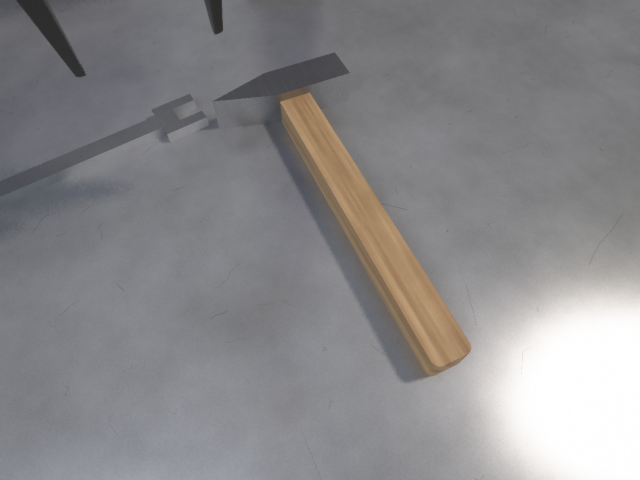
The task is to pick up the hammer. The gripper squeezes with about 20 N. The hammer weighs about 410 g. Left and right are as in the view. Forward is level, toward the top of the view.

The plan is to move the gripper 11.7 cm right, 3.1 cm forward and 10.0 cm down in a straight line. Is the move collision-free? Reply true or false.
false
